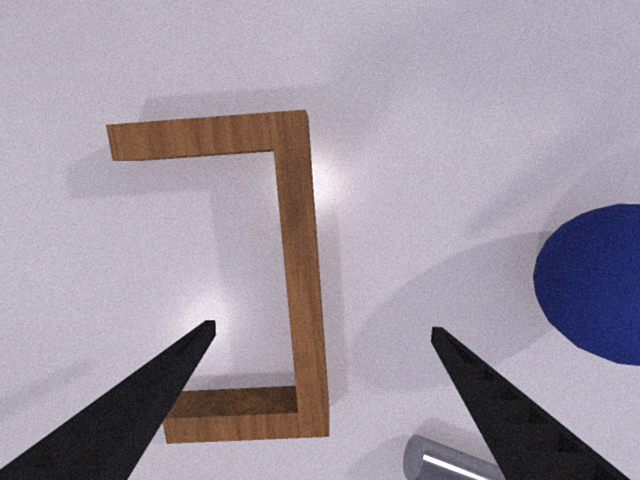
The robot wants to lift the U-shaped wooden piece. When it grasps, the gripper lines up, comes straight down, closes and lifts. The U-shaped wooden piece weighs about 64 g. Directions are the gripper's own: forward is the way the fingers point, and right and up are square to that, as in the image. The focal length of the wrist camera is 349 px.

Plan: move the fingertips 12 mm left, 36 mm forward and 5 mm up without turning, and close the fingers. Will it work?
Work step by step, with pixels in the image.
Open fingertips: [214, 284] and [386, 289]
Their height above the table: 18 mm
Way in: clear.
The fingers overlap it by 4 mm from their tips.
Width at the pads: 15 mm
Once gripped, the pads press on it about 5° from head-on.
Weight: about 64 g
Center of mass: [264, 285], 21 mm horizontally from the middle of where it's gripped
The pads can hold that.
Answer: Yes

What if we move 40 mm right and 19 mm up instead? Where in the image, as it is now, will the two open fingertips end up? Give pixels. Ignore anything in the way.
[319, 283] and [543, 289]

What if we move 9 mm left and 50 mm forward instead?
[227, 284] and [386, 288]
